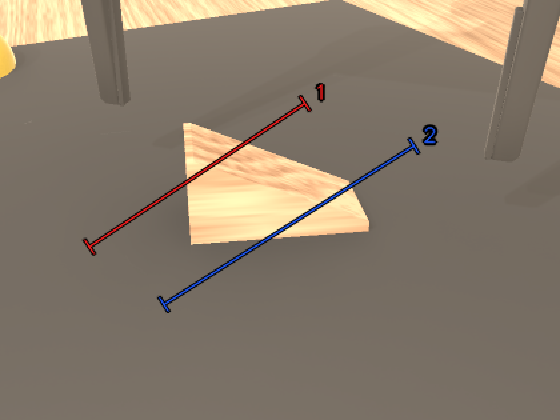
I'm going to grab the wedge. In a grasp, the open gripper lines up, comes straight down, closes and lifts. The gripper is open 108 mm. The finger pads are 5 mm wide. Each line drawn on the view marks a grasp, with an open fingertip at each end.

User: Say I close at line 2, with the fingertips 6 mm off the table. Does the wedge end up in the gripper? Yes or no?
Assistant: No
